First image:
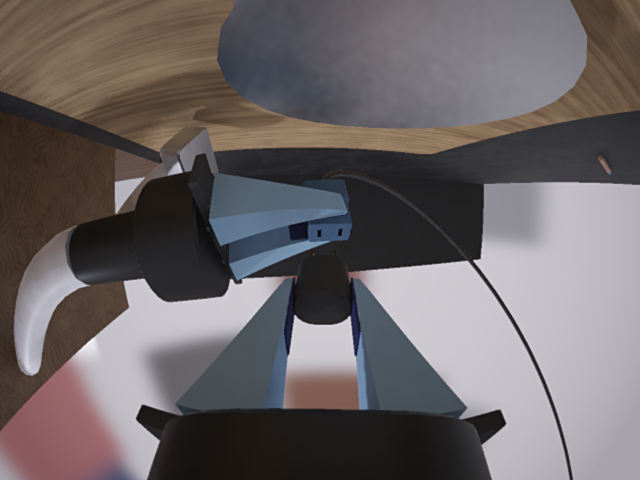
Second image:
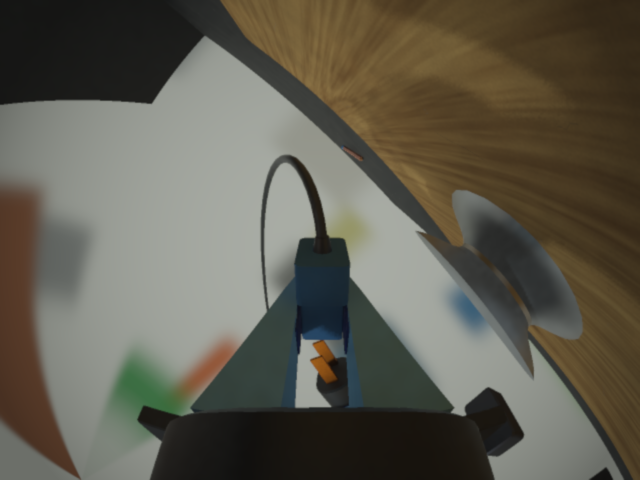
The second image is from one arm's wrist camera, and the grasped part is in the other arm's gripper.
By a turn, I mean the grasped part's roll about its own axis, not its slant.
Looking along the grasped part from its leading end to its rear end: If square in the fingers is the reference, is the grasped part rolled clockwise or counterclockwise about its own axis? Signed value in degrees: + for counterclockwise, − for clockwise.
0.0

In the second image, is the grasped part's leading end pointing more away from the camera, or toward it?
Toward

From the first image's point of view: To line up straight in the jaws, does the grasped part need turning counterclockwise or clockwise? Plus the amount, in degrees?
0.0°

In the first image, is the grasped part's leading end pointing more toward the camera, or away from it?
Away
